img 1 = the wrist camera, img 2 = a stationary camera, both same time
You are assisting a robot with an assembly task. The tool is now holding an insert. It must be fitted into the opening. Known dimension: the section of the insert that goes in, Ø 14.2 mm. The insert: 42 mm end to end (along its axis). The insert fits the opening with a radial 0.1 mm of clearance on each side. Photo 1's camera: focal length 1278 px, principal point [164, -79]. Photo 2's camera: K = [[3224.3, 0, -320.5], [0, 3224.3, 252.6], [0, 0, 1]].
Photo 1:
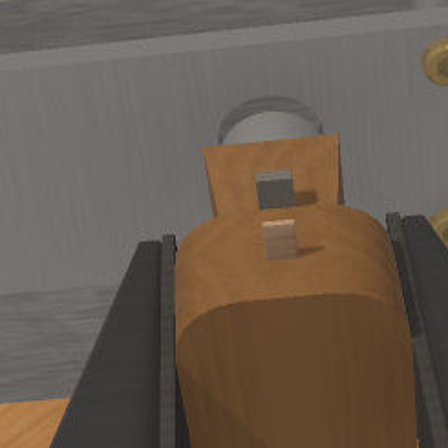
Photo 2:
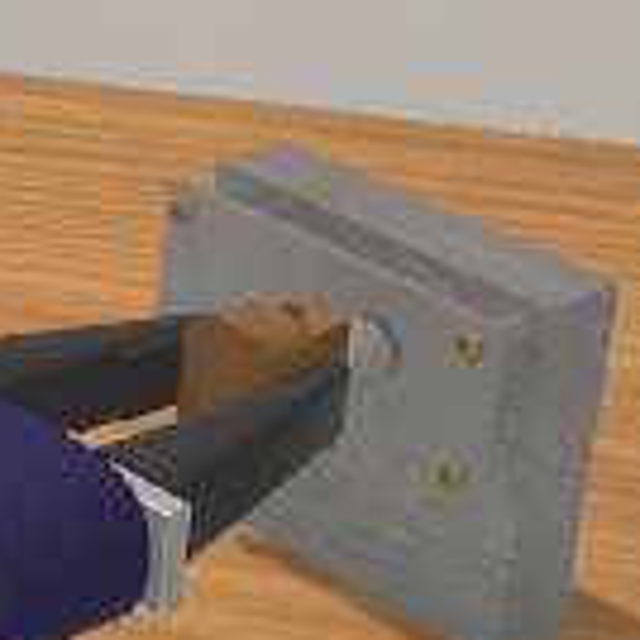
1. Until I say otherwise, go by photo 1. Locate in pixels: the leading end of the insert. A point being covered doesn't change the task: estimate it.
[272, 150]
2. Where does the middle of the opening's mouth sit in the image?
[270, 137]
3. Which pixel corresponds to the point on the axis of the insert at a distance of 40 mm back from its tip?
[298, 394]
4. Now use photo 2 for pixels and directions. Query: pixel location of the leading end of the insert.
[365, 350]
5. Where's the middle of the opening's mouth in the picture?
[374, 346]
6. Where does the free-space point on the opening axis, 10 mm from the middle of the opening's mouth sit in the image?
[342, 358]
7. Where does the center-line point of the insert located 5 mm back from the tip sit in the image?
[349, 355]
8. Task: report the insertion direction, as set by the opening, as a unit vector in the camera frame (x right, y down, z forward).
[0.80, -0.23, 0.56]
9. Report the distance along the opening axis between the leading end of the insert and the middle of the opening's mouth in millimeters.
2.8 mm
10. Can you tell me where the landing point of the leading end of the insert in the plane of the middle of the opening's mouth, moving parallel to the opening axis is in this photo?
[374, 346]
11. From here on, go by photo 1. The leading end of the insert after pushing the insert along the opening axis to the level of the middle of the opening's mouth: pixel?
[271, 137]
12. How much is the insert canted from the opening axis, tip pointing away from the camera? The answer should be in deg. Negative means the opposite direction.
0
